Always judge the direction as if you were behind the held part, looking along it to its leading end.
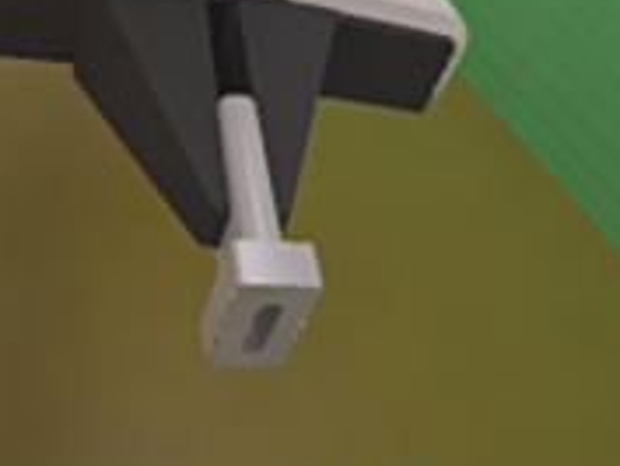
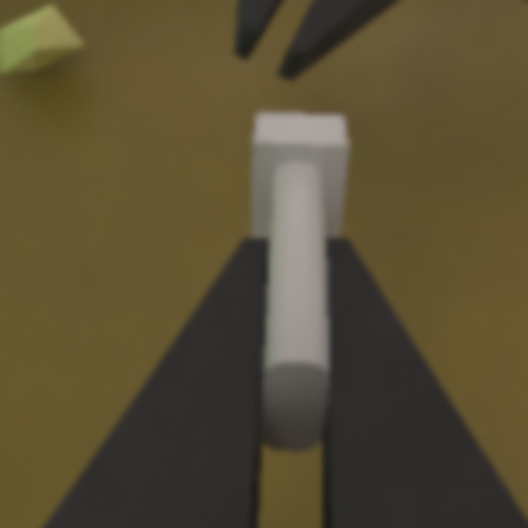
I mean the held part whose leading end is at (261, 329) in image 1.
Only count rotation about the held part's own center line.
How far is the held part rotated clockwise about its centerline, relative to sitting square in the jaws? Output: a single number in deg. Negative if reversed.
+2.1
